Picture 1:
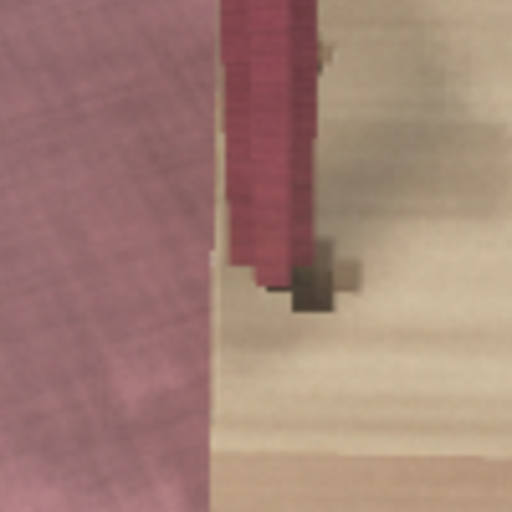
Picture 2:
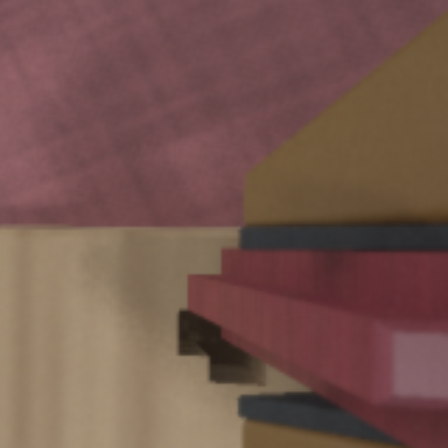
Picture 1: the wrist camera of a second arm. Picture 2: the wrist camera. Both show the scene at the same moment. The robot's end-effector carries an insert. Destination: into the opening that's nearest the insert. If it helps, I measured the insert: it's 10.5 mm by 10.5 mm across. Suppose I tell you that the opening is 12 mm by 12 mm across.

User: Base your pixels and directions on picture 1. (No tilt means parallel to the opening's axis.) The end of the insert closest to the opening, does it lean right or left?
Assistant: It leans right.

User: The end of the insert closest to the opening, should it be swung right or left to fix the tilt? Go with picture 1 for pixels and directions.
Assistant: It should be swung left.

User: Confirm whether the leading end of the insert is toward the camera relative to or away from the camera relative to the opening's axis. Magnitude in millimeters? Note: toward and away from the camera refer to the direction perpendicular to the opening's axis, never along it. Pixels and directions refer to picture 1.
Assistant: Toward, 0.7 mm

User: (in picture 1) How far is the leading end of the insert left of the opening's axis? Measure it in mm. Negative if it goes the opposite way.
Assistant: 5.5

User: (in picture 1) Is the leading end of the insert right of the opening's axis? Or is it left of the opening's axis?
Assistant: Left
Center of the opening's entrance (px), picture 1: (313, 274)
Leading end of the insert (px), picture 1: (271, 255)
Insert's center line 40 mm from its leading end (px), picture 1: (268, 24)
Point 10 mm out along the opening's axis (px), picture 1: (317, 223)
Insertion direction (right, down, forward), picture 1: [-0.01, 0.64, 0.77]
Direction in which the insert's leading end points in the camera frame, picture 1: [0.03, 0.64, 0.77]
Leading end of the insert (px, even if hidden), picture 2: (242, 292)
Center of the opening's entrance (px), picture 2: (238, 335)
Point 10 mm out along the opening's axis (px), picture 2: (253, 346)
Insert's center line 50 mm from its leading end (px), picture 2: (352, 322)
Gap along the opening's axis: 4.1 mm
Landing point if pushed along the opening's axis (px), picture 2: (236, 289)
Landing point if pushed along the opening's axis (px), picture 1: (270, 276)
